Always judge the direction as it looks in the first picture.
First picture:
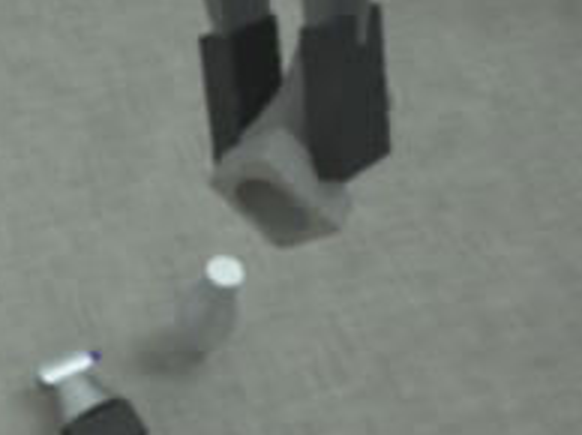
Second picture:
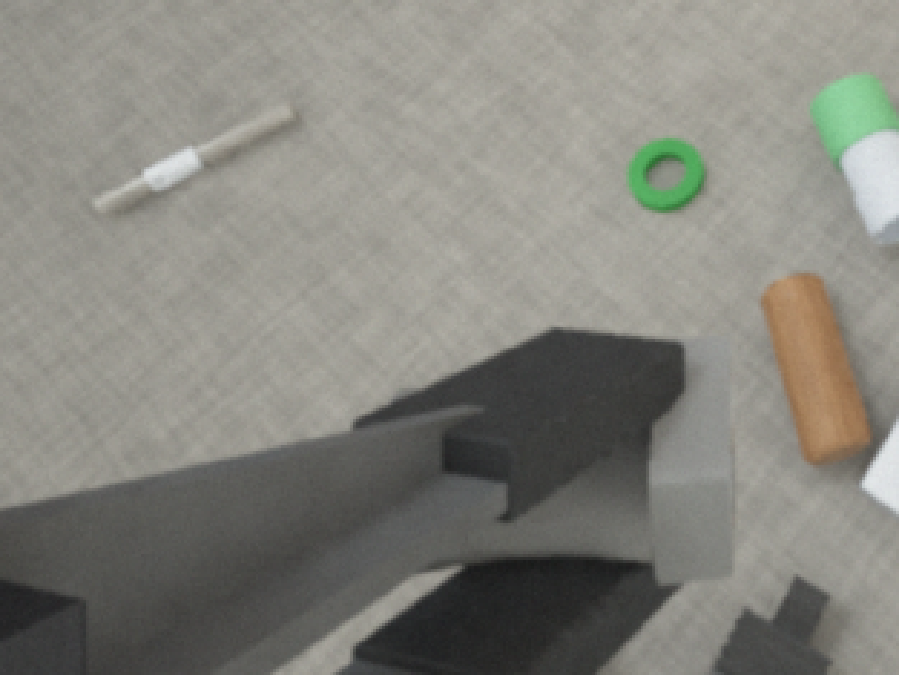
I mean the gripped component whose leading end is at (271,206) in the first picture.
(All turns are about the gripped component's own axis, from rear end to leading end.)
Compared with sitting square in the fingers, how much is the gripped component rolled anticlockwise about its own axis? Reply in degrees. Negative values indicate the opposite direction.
24
